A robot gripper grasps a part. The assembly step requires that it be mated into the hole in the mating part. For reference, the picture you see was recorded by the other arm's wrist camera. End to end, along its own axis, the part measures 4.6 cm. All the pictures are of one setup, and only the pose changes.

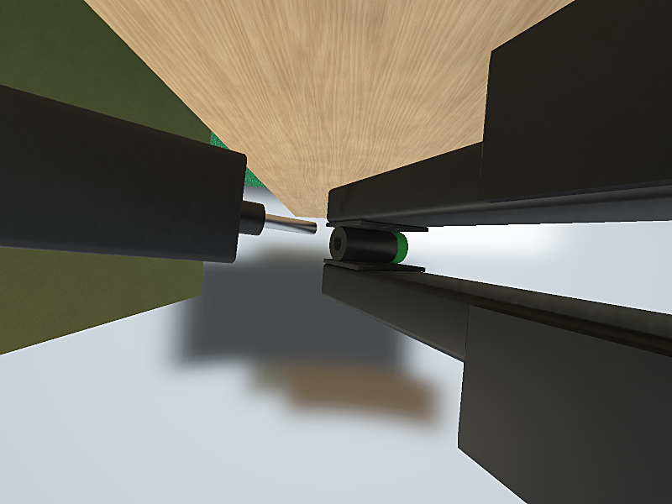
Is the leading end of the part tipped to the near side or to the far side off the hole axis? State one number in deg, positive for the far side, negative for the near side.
6

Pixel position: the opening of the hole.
(337, 243)

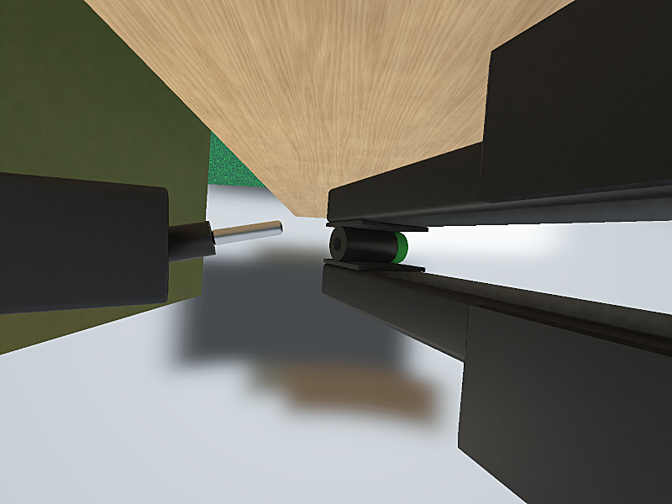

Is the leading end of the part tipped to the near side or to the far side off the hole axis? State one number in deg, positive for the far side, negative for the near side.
-9

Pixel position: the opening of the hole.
(337, 243)

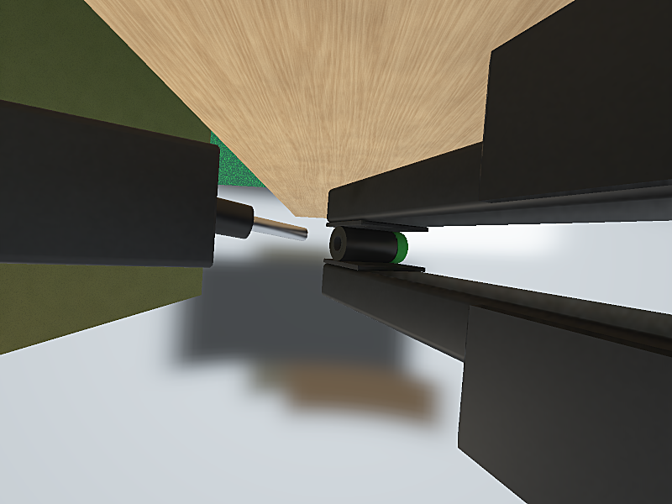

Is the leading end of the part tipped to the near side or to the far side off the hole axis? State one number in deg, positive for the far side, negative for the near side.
8

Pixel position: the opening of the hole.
(337, 243)

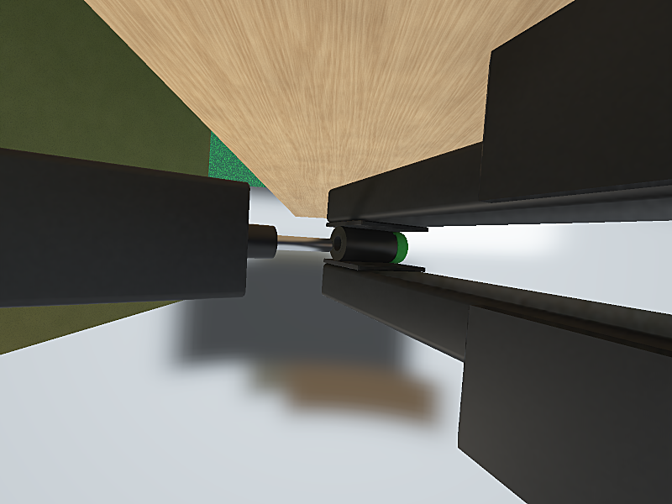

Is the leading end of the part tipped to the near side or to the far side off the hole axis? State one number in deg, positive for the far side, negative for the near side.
2

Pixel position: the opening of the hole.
(337, 243)
